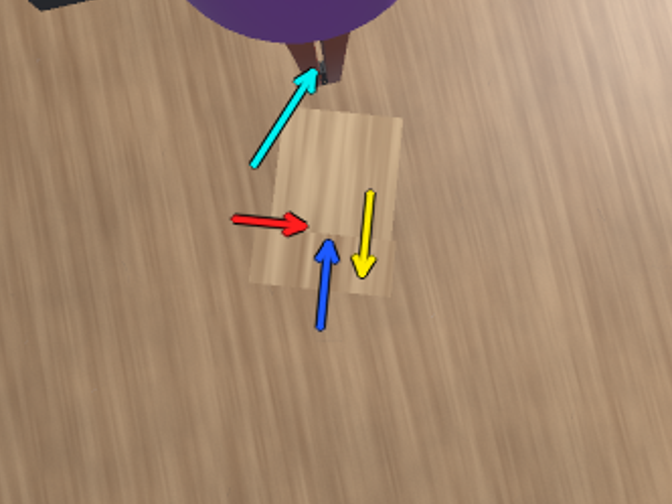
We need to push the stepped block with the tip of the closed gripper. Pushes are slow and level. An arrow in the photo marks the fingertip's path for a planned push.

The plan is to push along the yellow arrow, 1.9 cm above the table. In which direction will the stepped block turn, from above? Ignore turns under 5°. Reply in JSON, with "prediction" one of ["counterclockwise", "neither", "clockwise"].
{"prediction": "clockwise"}
